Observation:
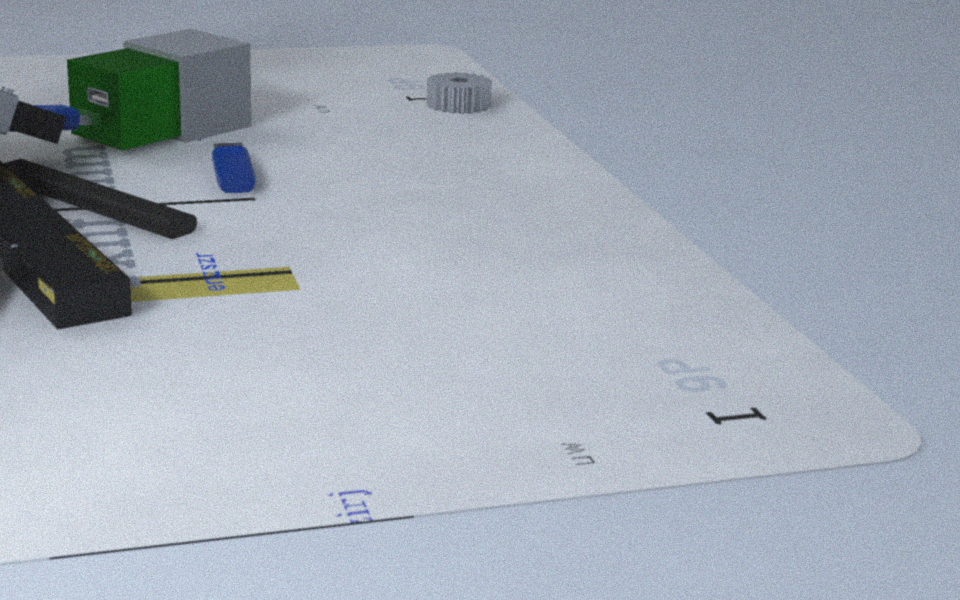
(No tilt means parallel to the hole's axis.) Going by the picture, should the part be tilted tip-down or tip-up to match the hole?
tip-up

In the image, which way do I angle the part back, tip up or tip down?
Tip up

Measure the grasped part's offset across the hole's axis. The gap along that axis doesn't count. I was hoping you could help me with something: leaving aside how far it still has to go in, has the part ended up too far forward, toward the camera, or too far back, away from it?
back

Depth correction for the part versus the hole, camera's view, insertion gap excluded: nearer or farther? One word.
nearer

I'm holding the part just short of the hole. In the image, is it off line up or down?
down

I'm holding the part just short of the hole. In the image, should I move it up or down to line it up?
up

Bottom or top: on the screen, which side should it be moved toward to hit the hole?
top
